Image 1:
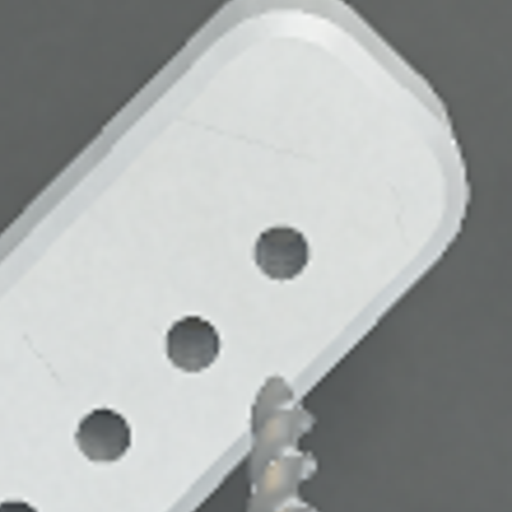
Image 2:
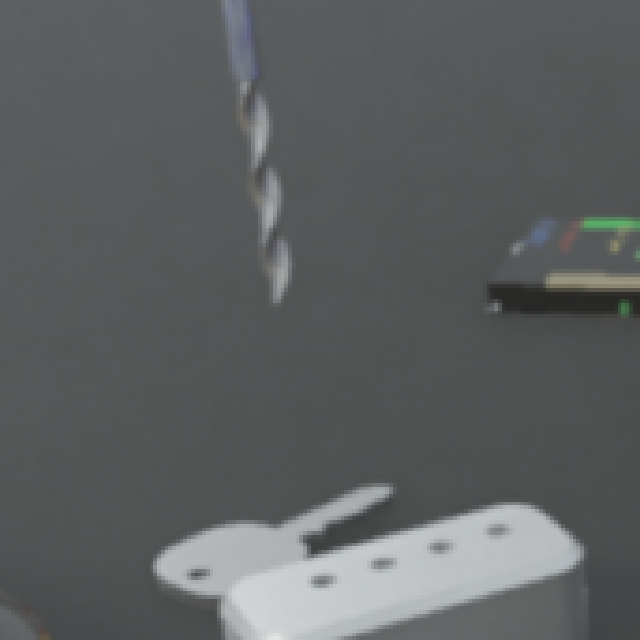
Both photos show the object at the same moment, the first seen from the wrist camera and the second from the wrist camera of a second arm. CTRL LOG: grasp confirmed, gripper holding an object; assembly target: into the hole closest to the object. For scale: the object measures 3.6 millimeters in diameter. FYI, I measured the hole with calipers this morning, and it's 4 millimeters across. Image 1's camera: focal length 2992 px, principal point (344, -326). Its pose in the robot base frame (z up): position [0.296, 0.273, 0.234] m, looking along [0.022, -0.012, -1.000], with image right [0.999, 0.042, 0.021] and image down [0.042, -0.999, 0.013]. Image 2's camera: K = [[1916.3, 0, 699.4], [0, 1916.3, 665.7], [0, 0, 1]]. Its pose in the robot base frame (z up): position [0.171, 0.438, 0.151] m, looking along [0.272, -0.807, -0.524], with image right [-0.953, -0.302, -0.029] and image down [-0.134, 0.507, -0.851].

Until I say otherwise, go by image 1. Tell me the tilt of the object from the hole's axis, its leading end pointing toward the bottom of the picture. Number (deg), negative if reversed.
0
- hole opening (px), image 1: (281, 252)
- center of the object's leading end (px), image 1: (281, 404)
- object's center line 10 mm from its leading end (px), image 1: (282, 452)
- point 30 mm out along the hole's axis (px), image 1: (281, 353)
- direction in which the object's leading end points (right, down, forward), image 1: [-0.02, -0.02, 1.00]
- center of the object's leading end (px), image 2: (280, 297)
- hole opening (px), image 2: (323, 580)
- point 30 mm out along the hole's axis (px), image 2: (293, 383)
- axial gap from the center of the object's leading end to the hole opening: 42 mm
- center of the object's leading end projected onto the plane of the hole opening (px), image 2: (323, 580)
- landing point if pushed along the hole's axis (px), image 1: (281, 252)
